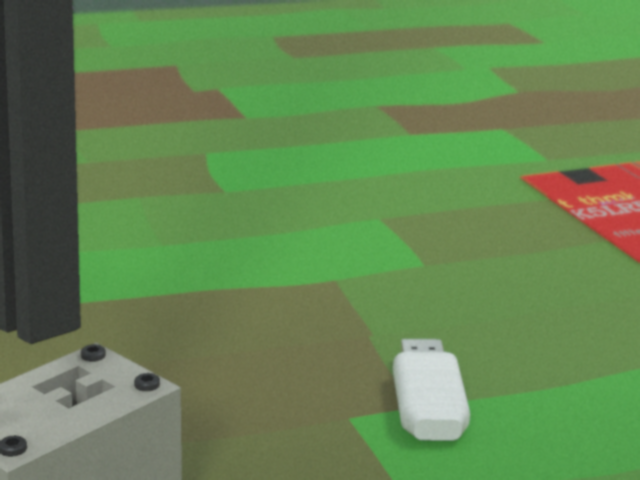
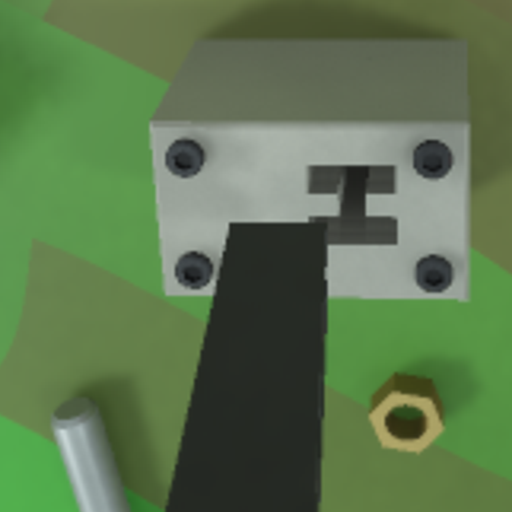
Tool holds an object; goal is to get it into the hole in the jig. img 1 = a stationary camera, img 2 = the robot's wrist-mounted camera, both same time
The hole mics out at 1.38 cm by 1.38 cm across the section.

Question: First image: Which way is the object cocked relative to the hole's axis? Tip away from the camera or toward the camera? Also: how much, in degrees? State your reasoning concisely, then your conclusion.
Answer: Tip at (37, 329)
50 mm back along its center line: (30, 111)
If it were straight, that would be at (24, 117)
The difference has a component of 7.9 px away from the camera
At about 1.54 px/mm, that's 7.9 / 1.54 = 5.1 mm
Its back end leans asin(5.1 / 50) = 6° that way, so its tip points toward the camera
Answer: toward, 6 degrees

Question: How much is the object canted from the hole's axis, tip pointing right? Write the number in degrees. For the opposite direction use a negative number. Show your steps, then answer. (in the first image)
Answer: Tip at (37, 329)
50 mm back along its center line: (30, 111)
If it were straight, that would be at (24, 117)
The difference has a component of 5.7 px right
At about 4.86 px/mm, that's 5.7 / 4.86 = 1.2 mm
Its back end leans asin(1.2 / 50) = 1° that way, so its tip points left
Answer: -1

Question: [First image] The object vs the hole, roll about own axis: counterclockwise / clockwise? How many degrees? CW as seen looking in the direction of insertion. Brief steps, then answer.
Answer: Across its tip, its midline runs from (15, 336) to (59, 323)
Matched to the hole, that would run from (15, 337) to (59, 323)
So it's rolled about 2° clockwise
Answer: clockwise, 2 degrees

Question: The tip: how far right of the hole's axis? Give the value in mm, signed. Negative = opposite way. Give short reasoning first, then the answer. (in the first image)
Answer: Tip at (37, 329), hole at (73, 386)
Gap along the axis ≈ 18.3 mm
Pushed straight in, it lands at (42, 400)
Its miss has a component of 32.2 px left
Scale that way ≈ 4.4 px/mm
Offset = 32.2 / 4.4 = 7.3 mm
Answer: -7.3

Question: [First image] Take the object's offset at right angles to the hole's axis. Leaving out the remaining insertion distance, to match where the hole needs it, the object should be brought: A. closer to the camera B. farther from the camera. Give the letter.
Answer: B

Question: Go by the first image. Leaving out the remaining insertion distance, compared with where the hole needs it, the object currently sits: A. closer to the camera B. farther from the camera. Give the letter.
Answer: A
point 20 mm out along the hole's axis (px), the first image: (69, 310)
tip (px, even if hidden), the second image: (279, 263)
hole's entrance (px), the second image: (352, 205)
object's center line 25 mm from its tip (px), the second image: (268, 355)
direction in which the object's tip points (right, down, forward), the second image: [0.00, -0.26, 0.97]
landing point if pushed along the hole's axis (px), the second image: (295, 203)

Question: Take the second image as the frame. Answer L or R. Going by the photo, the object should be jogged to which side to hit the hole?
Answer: R

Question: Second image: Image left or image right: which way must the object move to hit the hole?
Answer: Image right

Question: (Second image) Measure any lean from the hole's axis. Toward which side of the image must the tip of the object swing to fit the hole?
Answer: Right

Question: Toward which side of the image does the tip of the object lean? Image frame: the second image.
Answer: Left
